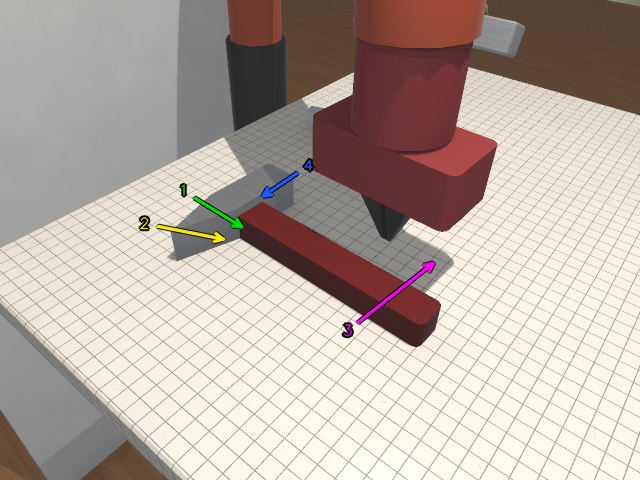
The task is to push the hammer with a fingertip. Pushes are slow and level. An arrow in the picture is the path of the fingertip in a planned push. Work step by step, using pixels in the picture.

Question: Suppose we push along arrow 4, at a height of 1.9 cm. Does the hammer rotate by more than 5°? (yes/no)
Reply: Center of mass: (249, 211)
Path: (296, 173) to (263, 195)
Looking along the push, its line passes 0.3 cm right of the center of mass.
That leaves almost no lever to turn it.
Answer: no
